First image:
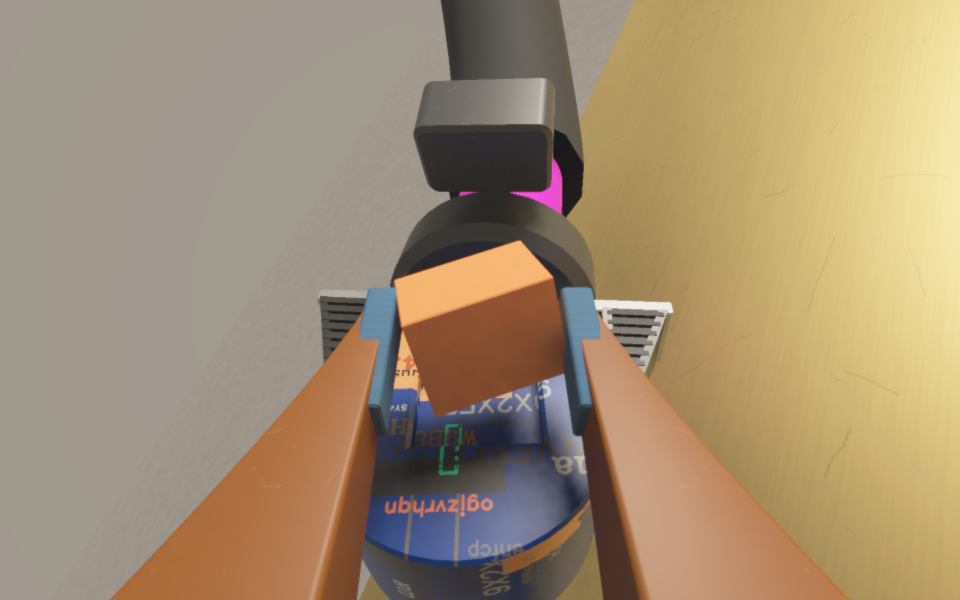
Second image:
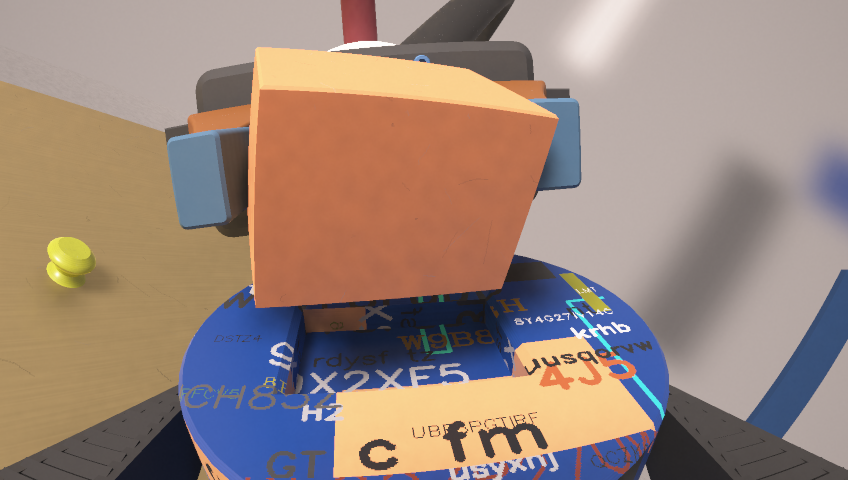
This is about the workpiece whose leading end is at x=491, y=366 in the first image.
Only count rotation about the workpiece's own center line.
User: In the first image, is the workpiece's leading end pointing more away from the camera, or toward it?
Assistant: Away
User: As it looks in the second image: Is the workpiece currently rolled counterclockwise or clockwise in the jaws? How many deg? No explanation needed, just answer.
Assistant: Counterclockwise, 13 degrees
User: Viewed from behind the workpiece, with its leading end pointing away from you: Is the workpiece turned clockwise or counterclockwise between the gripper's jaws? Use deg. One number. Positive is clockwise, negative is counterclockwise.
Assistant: -13
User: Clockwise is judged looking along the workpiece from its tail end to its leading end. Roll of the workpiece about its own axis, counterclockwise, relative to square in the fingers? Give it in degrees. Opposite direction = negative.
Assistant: 13
